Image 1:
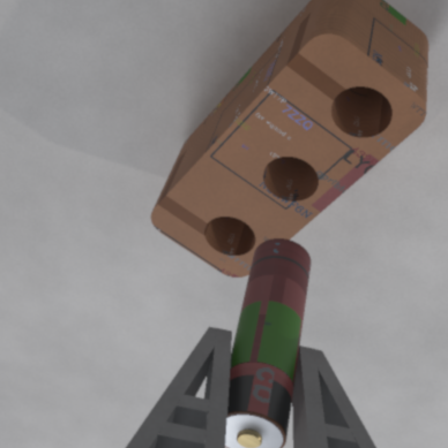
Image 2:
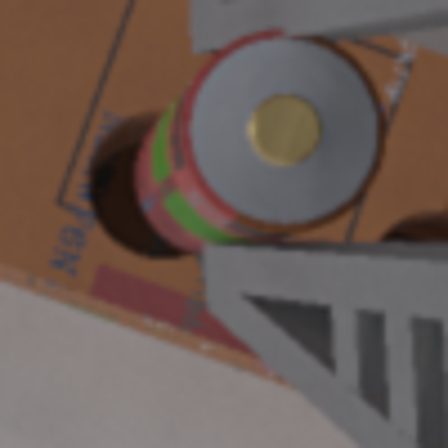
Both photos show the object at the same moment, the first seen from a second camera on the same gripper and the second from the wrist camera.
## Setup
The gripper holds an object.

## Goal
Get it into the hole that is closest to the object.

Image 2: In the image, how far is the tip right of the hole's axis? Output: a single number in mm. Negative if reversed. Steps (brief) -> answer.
Tip at [214, 177], hole at [162, 184]
Gap along the axis ≈ 34.3 mm
Pushed straight in, it lands at [189, 209]
Its miss has a component of 26.9 px right
Scale that way ≈ 9.51 px/mm
Offset = 26.9 / 9.51 = 2.8 mm
Answer: 2.8
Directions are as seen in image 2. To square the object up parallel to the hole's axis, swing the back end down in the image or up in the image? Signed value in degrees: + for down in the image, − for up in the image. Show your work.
Tip at [214, 177]
50 mm back along its center line: [284, 130]
If it were straight, that would be at [270, 104]
The difference has a component of 25.7 px down in the image
At about 14.29 px/mm, that's 25.7 / 14.29 = 1.8 mm
Its back end leans asin(1.8 / 50) = 2° that way, so its tip points up in the image
Answer: -2
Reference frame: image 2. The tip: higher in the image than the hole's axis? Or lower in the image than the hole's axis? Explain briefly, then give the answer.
Tip at [214, 177], hole at [162, 184]
Gap along the axis ≈ 34.3 mm
Pushed straight in, it lands at [189, 209]
Its miss has a component of 25.3 px down in the image
Scale that way ≈ 9.44 px/mm
Offset = 25.3 / 9.44 = 2.7 mm
Answer: lower
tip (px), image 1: [282, 259]
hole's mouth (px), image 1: [290, 179]
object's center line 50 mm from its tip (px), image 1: [249, 435]
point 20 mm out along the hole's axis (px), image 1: [278, 225]
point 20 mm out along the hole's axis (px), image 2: [173, 164]
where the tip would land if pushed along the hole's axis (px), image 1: [302, 175]
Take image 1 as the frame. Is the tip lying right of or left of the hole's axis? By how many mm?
right, 3.0 mm
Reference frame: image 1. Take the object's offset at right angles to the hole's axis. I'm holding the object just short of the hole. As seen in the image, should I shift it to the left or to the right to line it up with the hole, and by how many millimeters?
To the left, 3.0 mm
